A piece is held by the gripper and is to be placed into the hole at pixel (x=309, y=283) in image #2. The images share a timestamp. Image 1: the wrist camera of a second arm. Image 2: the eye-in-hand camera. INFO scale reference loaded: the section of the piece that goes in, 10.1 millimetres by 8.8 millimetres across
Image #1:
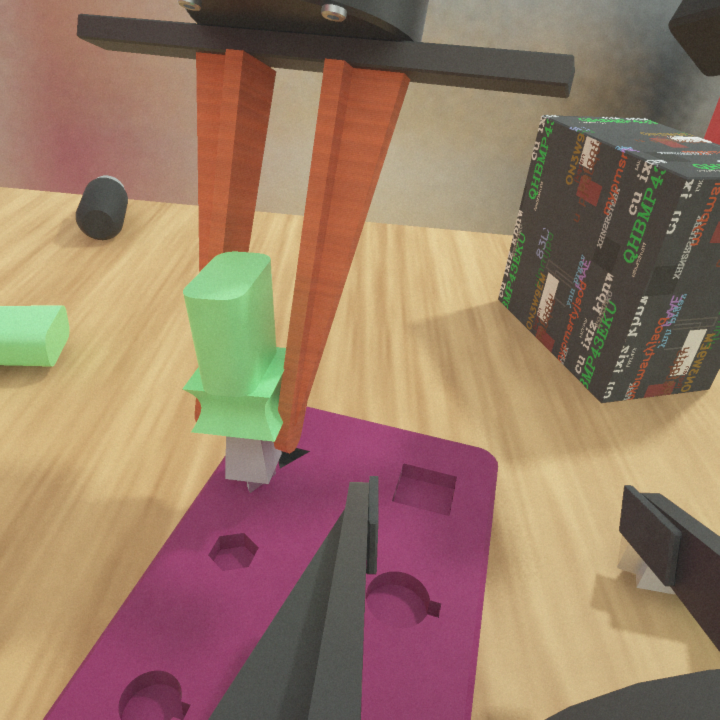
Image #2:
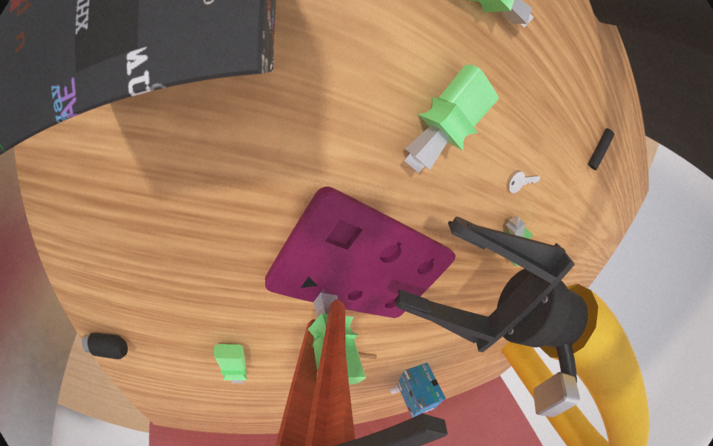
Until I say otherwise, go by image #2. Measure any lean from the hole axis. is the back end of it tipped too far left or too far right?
left

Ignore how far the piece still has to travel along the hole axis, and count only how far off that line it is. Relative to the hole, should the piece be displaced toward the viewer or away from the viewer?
Toward the viewer

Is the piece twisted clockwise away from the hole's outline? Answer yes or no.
No

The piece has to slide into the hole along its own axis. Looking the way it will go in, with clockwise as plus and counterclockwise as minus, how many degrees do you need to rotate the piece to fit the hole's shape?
+5.1°

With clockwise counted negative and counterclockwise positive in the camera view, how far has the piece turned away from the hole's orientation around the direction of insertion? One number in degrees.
+5.1°

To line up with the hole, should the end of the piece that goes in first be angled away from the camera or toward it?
away

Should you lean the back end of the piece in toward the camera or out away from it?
toward

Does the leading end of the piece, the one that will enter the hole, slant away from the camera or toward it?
toward

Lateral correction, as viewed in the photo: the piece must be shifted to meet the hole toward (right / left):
Left
